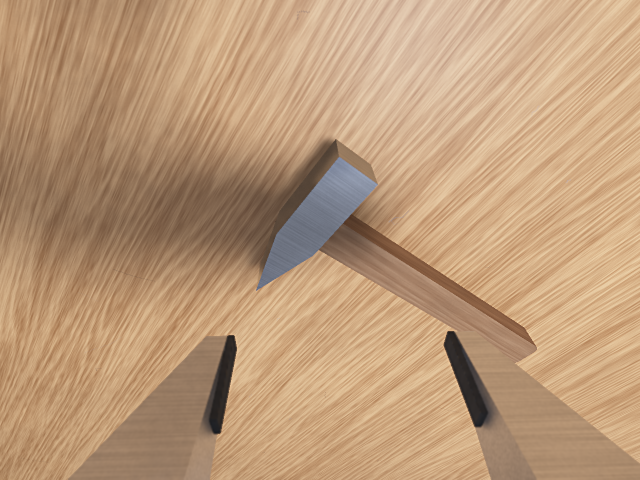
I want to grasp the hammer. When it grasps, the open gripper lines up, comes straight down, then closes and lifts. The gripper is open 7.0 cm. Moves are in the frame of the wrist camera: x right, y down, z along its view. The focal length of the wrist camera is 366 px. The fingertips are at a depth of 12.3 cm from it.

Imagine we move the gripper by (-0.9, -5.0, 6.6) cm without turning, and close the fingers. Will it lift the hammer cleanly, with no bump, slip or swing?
Yes.

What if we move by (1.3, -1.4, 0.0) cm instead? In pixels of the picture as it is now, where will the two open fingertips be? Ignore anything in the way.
(275, 300) and (483, 297)

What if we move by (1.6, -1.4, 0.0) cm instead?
(283, 299) and (491, 295)

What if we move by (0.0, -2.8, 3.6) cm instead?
(255, 253) and (416, 251)

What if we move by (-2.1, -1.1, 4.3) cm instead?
(210, 290) and (365, 288)

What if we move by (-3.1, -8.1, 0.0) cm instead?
(143, 98) and (353, 98)

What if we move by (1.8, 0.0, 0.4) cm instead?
(290, 338) and (492, 334)

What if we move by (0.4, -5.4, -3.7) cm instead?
(219, 154) and (516, 152)
